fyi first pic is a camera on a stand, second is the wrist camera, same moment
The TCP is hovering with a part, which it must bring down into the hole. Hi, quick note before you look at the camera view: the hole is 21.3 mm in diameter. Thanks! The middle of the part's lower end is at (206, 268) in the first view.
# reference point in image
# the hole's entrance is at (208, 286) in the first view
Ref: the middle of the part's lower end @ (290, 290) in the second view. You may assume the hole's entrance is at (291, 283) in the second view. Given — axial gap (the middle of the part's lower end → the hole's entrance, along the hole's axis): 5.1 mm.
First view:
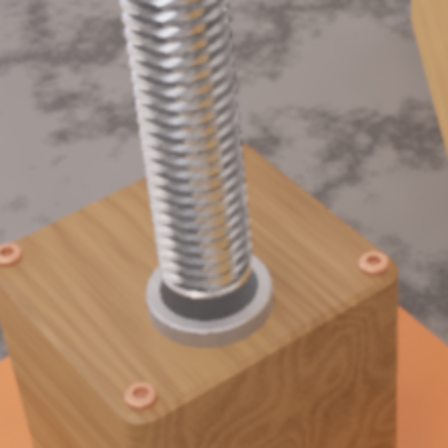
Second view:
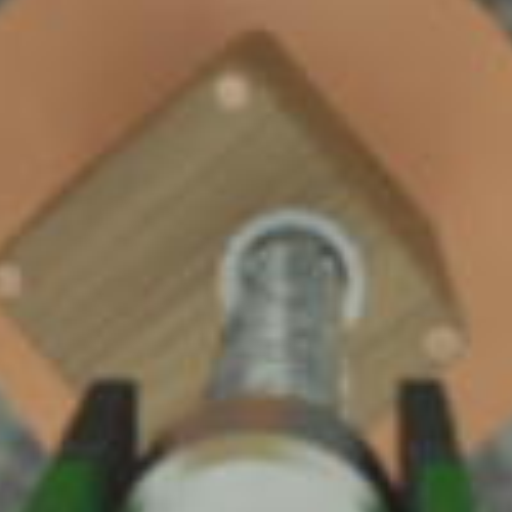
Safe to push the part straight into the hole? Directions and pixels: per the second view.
Yes. It's lined up and straight, so push it straight in.
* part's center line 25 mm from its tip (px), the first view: (195, 176)
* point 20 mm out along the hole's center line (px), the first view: (200, 215)
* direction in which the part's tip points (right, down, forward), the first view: [0.05, 0.72, 0.69]
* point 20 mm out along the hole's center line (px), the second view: (287, 315)
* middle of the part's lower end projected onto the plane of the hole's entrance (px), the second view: (291, 283)
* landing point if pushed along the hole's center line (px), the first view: (208, 286)
